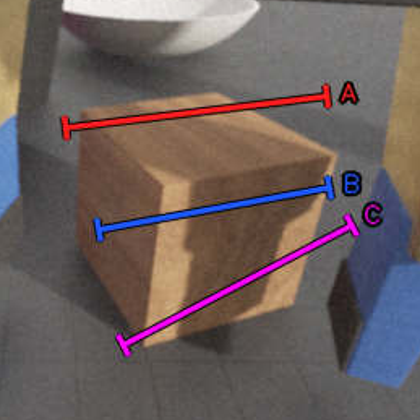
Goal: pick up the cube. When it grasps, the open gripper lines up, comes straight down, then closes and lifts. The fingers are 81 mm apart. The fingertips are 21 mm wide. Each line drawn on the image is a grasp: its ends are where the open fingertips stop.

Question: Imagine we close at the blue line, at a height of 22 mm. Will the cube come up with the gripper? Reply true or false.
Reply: true
